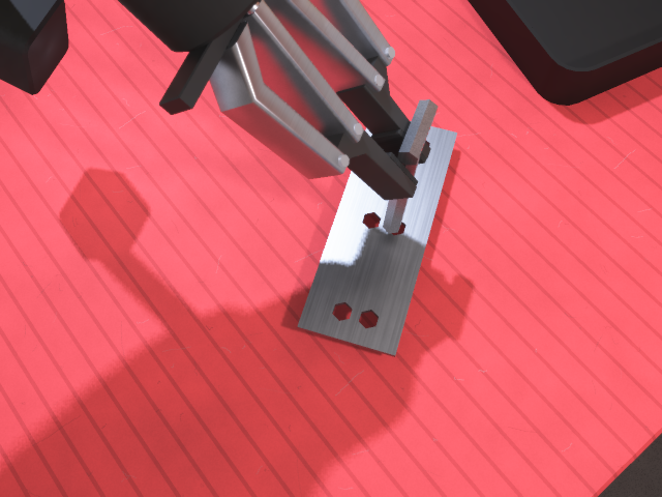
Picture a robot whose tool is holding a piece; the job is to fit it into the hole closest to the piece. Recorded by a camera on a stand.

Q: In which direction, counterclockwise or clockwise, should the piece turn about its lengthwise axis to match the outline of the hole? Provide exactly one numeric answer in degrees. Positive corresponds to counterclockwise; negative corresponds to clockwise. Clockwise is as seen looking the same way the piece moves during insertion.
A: 3
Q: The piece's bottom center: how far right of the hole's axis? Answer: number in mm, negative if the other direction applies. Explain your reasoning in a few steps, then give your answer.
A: Bottom at (391, 226), hole at (396, 227)
Gap along the axis ≈ 6.4 mm
Pushed straight in, it lands at (390, 231)
Its miss has a component of 4.9 px left
Scale that way ≈ 1.94 px/mm
Offset = 4.9 / 1.94 = 2.5 mm
Answer: -2.5
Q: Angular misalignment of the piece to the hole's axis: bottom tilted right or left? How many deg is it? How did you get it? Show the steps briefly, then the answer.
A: Bottom at (391, 226)
50 mm back along its center line: (405, 173)
If it were straight, that would be at (398, 175)
The difference has a component of 6.0 px right
At about 2.28 px/mm, that's 6.0 / 2.28 = 2.6 mm
Its upper end leans asin(2.6 / 50) = 3° that way, so its bottom points left
Answer: Left, 3 degrees
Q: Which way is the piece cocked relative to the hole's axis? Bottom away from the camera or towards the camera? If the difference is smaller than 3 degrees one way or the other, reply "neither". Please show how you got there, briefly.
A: If it were straight, the piece would be seen about 27° from end-on
It's seen about 29° from end-on
Its upper end leans 29 - 27 = 2° away from the camera, so its bottom points towards the camera
Answer: neither
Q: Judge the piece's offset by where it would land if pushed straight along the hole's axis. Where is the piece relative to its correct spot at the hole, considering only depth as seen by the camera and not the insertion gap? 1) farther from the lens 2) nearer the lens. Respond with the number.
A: 2
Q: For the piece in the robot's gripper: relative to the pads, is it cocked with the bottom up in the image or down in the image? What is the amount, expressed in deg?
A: Down, 2 degrees
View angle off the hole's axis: 27 degrees
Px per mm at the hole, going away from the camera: 1.7
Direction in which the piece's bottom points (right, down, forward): [-0.04, 0.42, 0.90]
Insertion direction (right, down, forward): [0.01, 0.41, 0.91]
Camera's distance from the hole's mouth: 34.1 cm
